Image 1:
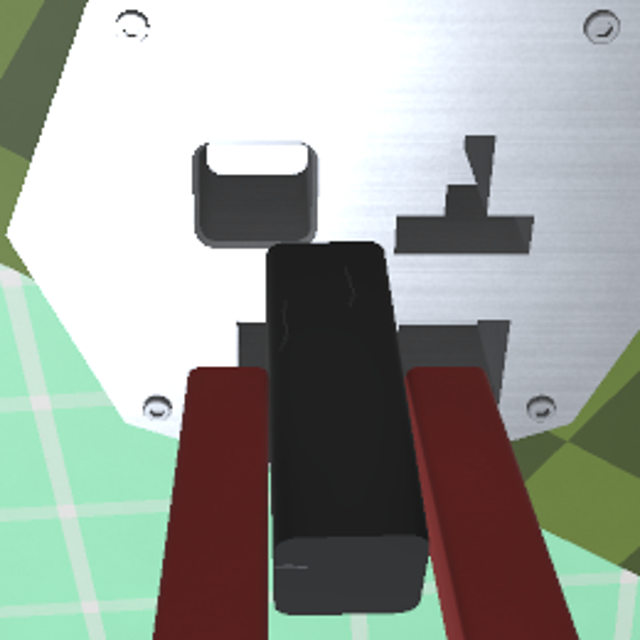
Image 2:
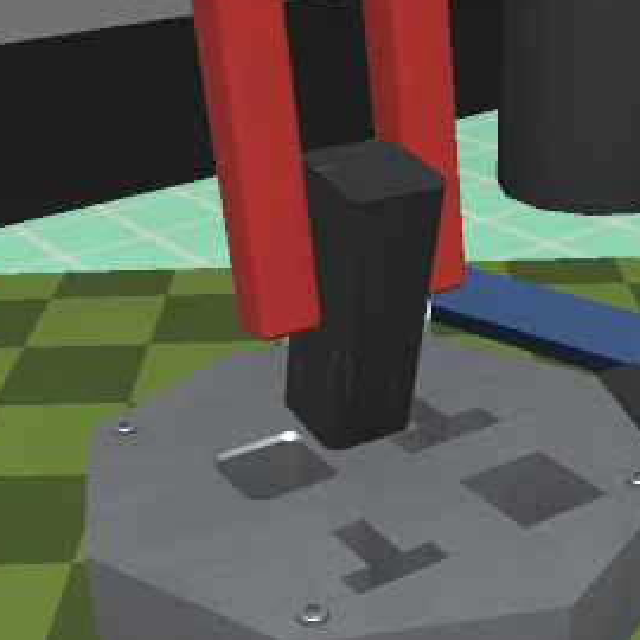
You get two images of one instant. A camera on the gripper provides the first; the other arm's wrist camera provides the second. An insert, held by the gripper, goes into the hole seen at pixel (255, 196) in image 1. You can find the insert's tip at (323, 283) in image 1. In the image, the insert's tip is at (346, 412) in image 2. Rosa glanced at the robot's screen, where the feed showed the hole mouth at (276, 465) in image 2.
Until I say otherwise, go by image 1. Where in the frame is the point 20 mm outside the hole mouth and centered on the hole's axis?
(253, 261)
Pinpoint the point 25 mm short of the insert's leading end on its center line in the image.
(334, 406)
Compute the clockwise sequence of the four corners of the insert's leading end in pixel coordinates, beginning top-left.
(265, 242), (386, 240), (378, 321), (265, 323)
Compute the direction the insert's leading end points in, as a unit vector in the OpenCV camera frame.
[-0.03, -0.63, 0.77]
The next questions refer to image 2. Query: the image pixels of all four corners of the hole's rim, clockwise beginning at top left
(210, 459), (293, 432), (342, 471), (256, 501)
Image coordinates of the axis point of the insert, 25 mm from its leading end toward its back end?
(358, 304)
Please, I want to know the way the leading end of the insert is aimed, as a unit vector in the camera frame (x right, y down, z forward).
[-0.11, 0.76, 0.64]
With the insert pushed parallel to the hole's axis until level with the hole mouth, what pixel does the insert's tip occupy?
(348, 467)
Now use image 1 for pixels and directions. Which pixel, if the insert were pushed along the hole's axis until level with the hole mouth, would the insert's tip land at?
(320, 242)
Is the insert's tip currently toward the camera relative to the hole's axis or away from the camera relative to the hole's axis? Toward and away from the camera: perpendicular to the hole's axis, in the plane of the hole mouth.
away
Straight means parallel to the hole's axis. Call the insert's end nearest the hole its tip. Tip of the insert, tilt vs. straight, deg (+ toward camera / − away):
11°
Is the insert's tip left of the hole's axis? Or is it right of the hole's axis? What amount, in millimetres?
11.3 mm right
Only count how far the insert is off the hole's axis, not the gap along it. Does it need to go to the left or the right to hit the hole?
left
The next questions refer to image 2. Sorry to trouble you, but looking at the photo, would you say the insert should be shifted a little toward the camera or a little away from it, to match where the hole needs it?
away
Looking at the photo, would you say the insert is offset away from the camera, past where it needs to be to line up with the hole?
No
